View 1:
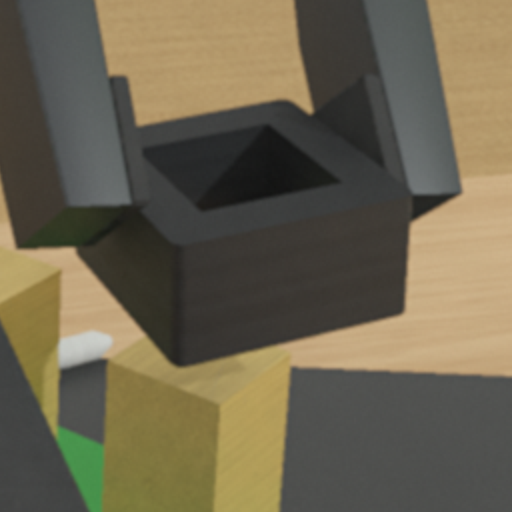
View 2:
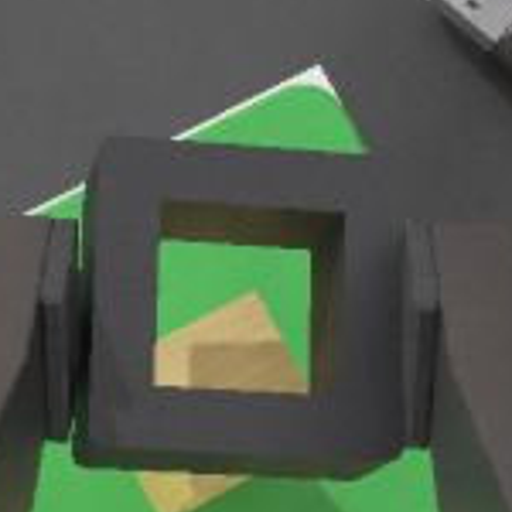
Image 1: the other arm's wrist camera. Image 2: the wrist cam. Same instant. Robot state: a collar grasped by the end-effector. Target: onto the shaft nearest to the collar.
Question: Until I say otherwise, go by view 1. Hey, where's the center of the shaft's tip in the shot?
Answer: (200, 356)

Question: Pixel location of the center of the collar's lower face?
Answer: (234, 282)

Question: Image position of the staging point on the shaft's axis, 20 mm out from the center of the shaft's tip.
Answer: (208, 207)

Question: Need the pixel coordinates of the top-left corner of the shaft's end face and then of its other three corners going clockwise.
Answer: (107, 359), (181, 312), (291, 352), (220, 404)

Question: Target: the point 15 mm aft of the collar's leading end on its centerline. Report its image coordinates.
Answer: (236, 168)

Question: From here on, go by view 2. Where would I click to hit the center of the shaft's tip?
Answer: (225, 391)

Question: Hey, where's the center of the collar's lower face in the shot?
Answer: (223, 329)

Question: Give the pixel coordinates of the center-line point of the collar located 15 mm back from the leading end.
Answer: (250, 298)

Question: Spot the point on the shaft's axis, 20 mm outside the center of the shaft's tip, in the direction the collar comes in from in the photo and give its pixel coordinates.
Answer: (247, 362)

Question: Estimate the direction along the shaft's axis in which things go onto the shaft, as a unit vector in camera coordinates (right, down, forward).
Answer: [-0.12, 0.19, 0.97]

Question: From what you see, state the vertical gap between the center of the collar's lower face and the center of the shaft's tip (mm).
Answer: 12 mm

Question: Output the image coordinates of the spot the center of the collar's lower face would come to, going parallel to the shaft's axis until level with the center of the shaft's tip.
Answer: (211, 348)

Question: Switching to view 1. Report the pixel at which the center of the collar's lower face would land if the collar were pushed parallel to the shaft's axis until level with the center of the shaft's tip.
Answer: (228, 371)

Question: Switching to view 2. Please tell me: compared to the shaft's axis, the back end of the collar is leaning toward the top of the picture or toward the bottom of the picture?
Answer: Up

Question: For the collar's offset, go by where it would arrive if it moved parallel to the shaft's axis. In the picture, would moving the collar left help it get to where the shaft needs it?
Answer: No

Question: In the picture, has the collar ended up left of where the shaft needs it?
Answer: Yes

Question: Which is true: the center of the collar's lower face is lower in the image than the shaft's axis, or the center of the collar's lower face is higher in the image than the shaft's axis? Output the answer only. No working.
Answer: Higher

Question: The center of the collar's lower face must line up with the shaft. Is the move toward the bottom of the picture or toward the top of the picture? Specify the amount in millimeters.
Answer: Down, 5 mm

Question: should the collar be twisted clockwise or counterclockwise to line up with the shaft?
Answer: counterclockwise

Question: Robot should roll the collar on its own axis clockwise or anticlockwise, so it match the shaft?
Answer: anticlockwise

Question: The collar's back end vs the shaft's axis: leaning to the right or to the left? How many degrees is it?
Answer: Right, 4 degrees

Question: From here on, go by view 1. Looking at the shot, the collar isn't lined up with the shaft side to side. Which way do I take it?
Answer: Left

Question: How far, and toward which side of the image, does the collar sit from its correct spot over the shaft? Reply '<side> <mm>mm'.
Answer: right 4mm
